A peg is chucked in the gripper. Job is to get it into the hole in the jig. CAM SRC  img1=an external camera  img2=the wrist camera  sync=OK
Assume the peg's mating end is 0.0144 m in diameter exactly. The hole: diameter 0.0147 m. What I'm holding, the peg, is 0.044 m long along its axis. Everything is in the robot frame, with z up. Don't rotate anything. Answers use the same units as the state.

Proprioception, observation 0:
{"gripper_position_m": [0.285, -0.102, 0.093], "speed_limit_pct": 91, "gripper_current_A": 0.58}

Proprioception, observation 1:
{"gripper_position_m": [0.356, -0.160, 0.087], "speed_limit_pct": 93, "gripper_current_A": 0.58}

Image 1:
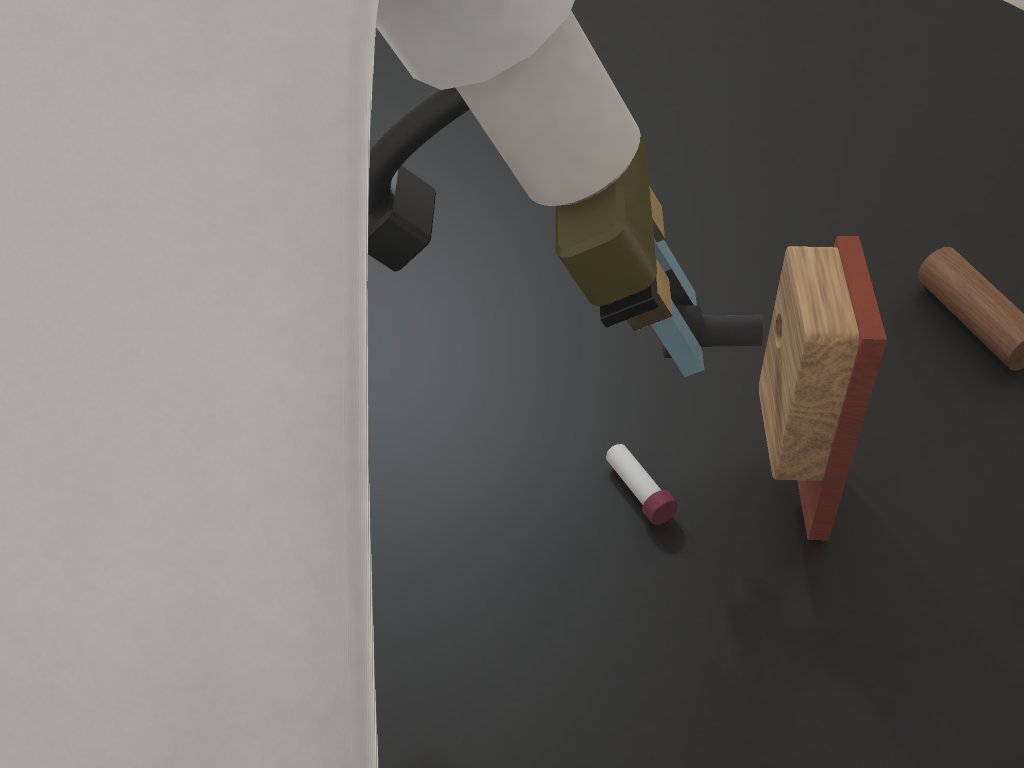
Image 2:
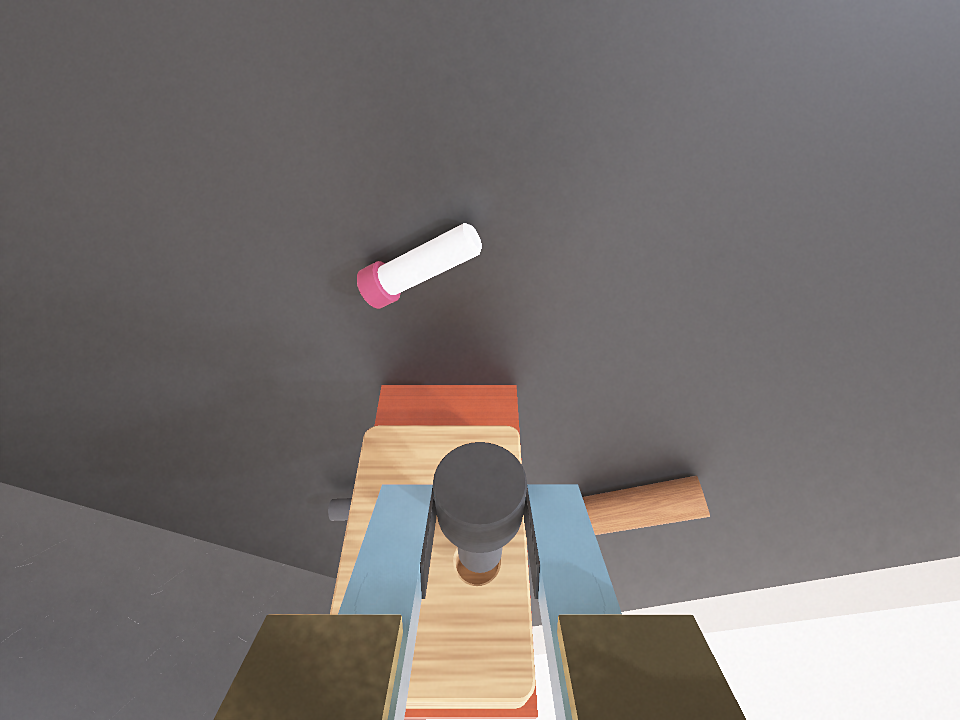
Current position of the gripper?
[0.356, -0.160, 0.087]

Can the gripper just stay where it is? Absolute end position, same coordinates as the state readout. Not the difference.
[0.356, -0.160, 0.087]
